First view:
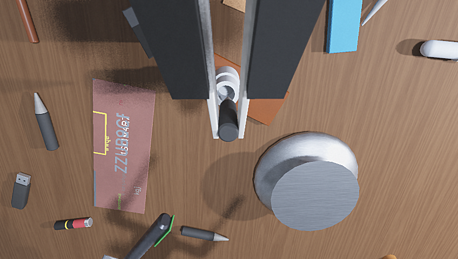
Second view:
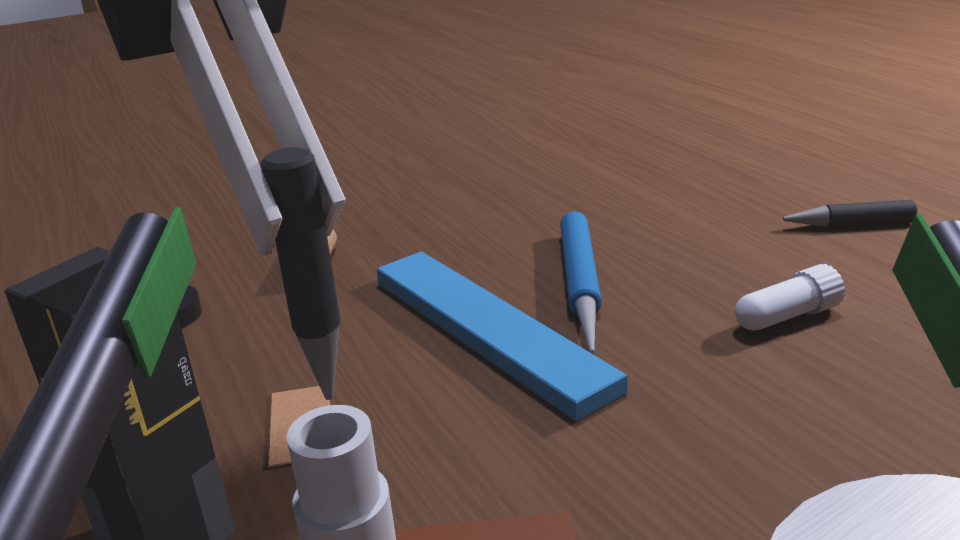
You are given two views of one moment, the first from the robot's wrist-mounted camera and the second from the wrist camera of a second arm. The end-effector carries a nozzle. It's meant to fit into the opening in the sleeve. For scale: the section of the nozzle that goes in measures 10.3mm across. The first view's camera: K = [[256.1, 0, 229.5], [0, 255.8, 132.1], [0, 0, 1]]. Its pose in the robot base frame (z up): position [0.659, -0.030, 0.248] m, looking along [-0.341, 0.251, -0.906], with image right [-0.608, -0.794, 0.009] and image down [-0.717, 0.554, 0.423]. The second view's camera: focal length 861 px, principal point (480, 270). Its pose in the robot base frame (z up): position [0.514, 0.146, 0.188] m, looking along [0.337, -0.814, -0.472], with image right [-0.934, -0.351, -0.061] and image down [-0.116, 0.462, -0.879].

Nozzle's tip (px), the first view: (227, 97)
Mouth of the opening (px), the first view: (225, 94)
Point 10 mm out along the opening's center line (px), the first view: (225, 98)
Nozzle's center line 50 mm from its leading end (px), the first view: (228, 124)
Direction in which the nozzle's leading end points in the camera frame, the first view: [-0.01, -0.42, 0.91]
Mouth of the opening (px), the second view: (328, 430)
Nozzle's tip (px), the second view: (329, 397)
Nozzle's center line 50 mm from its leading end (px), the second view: (295, 207)
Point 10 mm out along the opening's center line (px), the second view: (322, 397)
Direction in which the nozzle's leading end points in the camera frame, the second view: [0.06, 0.88, 0.47]
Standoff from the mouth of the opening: 9.3 mm
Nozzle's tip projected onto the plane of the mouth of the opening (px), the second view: (334, 428)
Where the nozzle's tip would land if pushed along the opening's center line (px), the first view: (227, 94)
